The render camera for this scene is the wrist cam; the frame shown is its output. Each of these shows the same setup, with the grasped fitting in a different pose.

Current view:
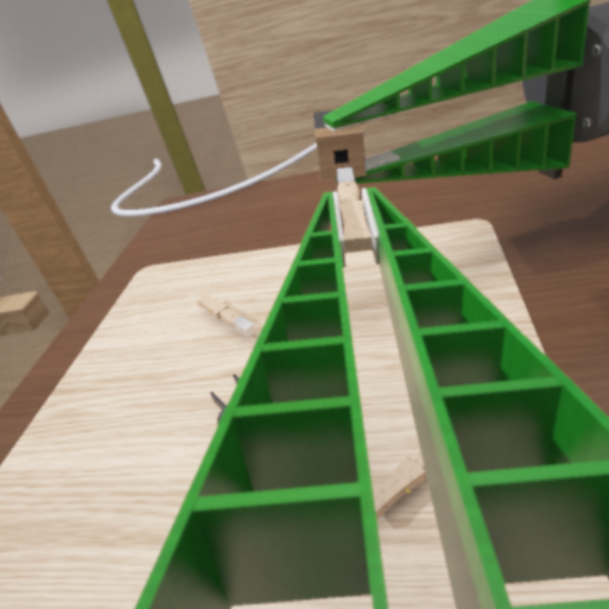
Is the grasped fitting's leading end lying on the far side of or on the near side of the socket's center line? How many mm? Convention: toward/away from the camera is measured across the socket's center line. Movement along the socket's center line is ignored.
0 mm
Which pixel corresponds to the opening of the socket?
(341, 156)
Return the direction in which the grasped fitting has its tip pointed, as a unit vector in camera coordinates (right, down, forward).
[-0.02, -0.49, 0.87]

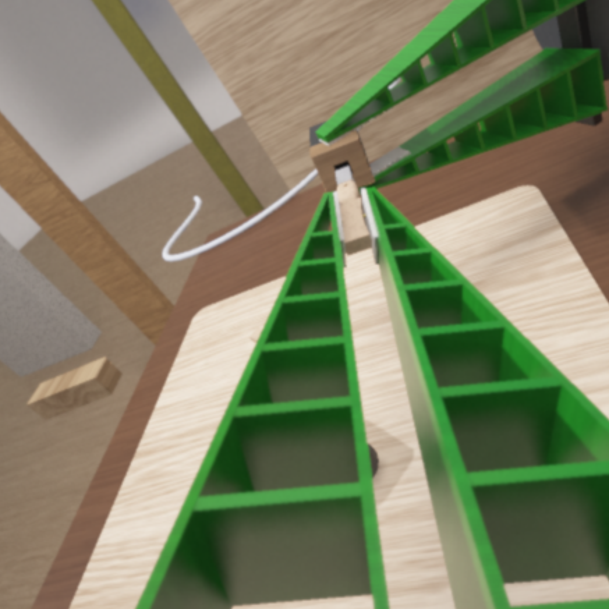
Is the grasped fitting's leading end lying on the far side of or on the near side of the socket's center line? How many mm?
0 mm
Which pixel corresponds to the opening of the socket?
(343, 169)
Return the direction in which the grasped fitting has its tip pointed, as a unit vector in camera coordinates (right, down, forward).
[-0.03, -0.49, 0.87]

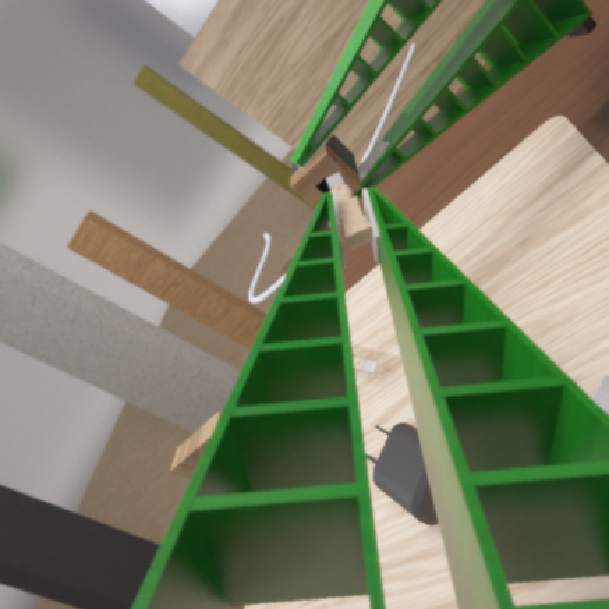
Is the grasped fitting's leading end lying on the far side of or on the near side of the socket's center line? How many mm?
near side, 2 mm
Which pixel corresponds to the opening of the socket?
(326, 186)
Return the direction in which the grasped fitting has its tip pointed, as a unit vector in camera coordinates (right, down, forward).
[-0.11, -0.40, 0.91]

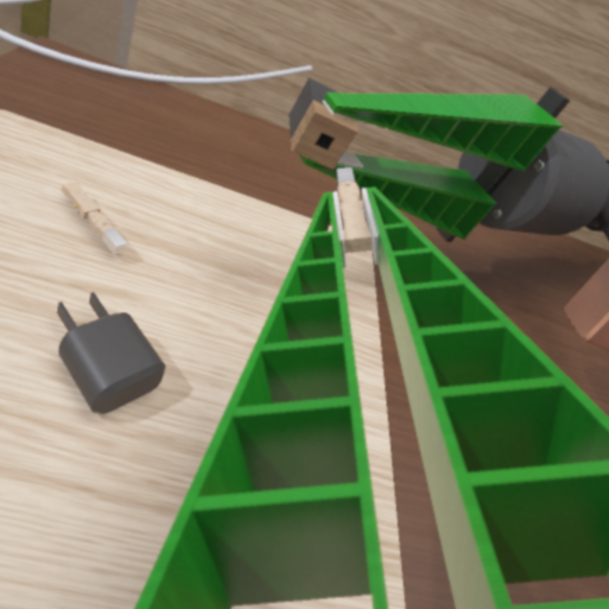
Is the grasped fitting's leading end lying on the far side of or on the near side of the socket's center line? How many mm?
far side, 8 mm
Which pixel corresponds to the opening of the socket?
(324, 141)
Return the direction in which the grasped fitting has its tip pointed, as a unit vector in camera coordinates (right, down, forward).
[-0.02, -0.49, 0.87]

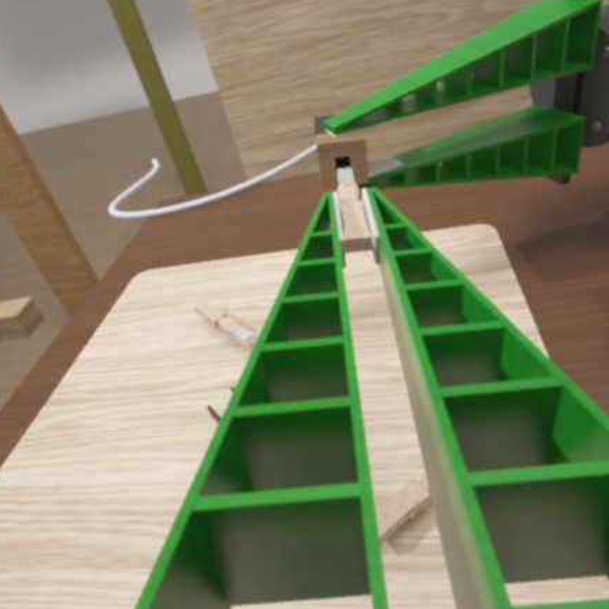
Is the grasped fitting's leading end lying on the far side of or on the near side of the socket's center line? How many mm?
0 mm
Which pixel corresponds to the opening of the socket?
(342, 163)
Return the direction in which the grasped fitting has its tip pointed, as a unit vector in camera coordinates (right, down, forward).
[-0.02, -0.49, 0.87]
